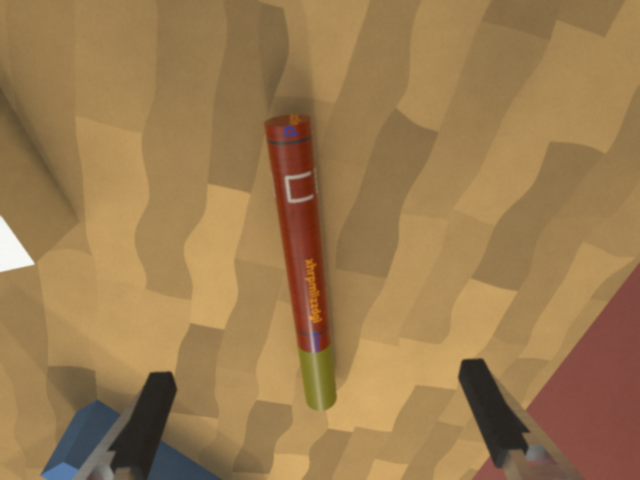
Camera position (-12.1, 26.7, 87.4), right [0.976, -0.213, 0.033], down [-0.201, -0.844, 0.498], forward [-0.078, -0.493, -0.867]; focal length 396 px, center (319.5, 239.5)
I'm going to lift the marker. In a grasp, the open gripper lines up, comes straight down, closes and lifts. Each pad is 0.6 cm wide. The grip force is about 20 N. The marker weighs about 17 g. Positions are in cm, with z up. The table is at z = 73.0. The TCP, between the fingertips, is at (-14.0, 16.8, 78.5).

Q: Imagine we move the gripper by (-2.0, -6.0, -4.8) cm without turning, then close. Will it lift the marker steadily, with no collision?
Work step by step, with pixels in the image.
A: Open fingertips: (212, 389) and (392, 381)
Their height above the table: 0.7 cm
Way in: clear.
The fingers overlap it by 1.0 cm from their tips.
Width at the pads: 1.5 cm
Once gripped, the pads press on it head-on.
Weight: about 17 g
Center of mass: (307, 288), 6.2 cm horizontally from the middle of where it's gripped
The pads can hold that.
Answer: Yes

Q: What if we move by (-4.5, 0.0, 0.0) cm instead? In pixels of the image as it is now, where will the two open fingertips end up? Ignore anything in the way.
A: (46, 403) and (323, 392)

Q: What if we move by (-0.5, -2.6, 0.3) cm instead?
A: (187, 440) and (449, 428)
